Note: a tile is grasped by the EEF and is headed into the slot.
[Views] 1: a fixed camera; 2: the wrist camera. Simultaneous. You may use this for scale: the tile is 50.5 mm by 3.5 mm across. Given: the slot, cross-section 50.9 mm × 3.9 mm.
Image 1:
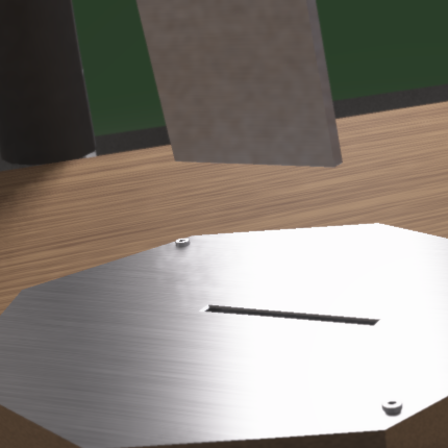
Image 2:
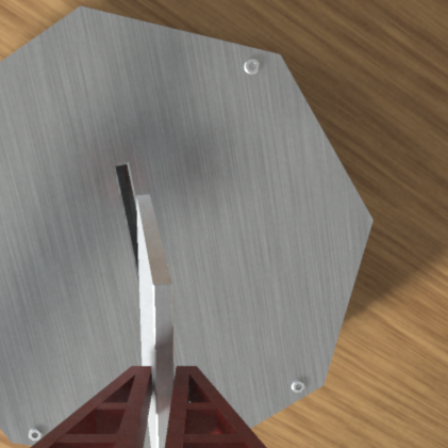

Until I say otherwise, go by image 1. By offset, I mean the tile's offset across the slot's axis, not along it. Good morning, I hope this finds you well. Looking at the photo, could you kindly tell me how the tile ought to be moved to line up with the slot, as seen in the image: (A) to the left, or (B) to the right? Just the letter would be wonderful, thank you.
B

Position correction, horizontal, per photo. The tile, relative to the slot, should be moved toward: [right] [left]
Right

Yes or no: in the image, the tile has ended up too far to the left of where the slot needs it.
Yes

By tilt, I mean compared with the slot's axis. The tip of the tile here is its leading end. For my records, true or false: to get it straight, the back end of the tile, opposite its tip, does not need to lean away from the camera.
False

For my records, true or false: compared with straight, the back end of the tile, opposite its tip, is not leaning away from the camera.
True

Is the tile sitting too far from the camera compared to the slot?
No

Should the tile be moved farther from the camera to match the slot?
Yes

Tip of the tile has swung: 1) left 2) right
2
